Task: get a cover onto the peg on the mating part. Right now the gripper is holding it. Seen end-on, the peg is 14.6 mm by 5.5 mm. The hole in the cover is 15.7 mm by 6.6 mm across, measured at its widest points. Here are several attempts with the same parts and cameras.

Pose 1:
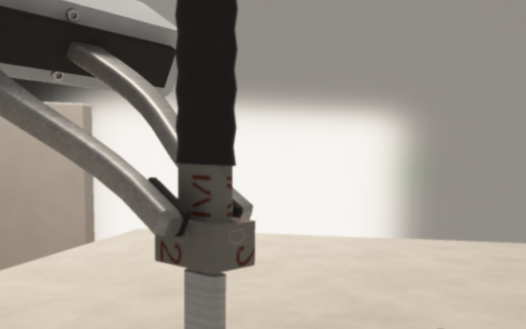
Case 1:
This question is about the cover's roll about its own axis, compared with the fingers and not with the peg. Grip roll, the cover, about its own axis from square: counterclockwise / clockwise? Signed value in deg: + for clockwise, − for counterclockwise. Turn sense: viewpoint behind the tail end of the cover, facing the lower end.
0

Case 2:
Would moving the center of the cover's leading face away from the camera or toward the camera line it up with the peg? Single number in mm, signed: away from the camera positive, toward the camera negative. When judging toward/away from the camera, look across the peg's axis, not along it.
0.0
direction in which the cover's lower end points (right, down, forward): [-0.04, 0.99, 0.12]

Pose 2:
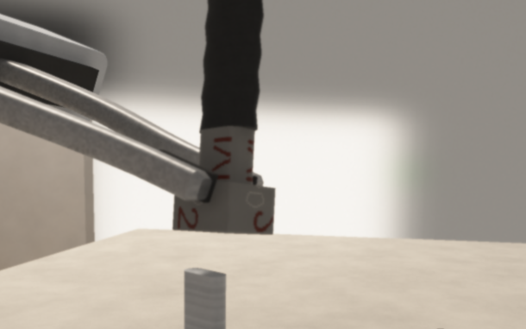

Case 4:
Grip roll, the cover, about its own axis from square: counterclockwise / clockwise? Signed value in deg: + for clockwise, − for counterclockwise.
20

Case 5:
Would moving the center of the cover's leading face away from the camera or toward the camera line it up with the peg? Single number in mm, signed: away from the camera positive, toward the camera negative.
5.8
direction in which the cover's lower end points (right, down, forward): [-0.05, 1.00, -0.03]

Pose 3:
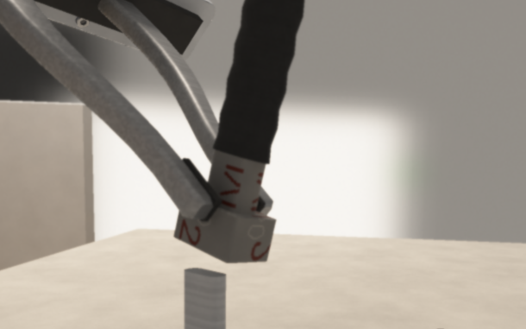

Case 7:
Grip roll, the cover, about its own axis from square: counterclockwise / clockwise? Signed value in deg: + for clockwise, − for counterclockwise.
7

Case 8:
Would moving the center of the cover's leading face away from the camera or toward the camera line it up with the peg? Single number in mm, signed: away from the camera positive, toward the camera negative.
-3.7
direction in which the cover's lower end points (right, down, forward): [-0.24, 0.96, 0.13]

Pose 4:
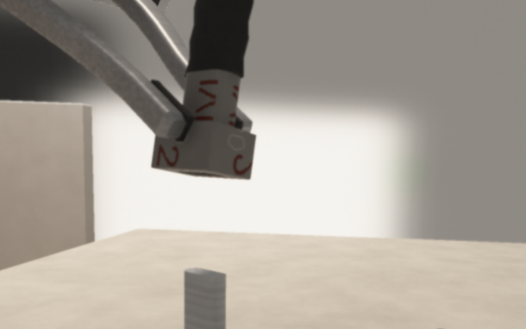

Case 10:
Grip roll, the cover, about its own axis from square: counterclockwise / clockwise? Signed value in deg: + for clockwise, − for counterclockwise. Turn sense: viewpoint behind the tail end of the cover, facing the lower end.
4

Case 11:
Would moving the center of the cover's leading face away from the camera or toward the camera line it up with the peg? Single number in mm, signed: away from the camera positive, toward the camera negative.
-1.6
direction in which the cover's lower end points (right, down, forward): [-0.12, 0.99, -0.03]

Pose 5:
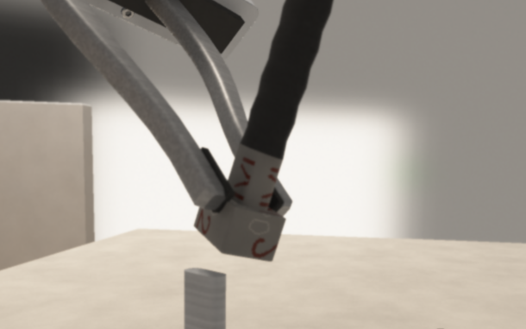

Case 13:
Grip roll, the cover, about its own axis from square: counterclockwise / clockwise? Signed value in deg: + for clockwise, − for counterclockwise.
21

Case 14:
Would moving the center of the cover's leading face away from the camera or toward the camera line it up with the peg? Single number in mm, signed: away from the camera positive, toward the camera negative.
-0.7
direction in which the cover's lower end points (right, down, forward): [-0.32, 0.94, 0.11]

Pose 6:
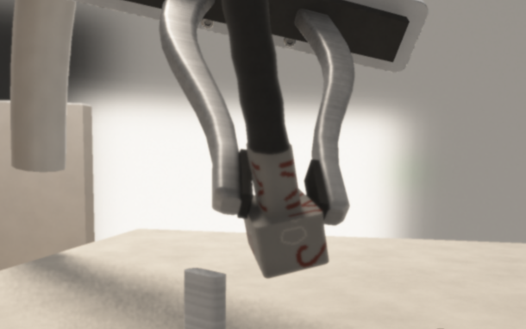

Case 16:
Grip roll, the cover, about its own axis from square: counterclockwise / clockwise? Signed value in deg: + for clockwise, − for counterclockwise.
-2

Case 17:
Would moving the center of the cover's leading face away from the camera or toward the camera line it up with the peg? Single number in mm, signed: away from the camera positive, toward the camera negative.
19.4
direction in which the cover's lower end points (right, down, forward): [0.11, 0.93, 0.35]

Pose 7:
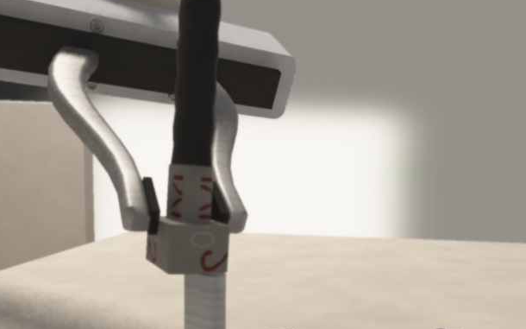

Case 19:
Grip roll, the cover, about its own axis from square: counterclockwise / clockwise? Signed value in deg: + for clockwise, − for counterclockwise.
-3

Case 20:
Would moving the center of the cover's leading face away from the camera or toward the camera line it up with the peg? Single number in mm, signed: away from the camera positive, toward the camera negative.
1.0
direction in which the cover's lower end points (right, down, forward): [-0.08, 1.00, 0.06]

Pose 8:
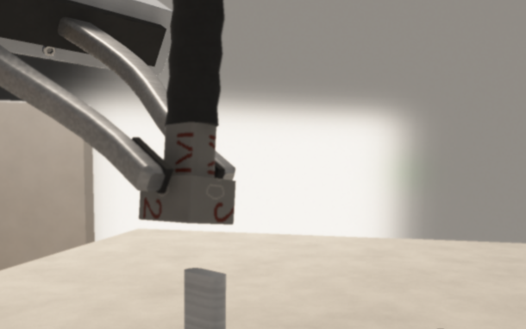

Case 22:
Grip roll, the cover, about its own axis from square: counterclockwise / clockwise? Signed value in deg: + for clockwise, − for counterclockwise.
3

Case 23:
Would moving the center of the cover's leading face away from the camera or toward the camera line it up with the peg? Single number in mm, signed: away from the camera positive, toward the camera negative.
-6.3
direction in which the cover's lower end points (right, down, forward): [-0.05, 1.00, 0.00]
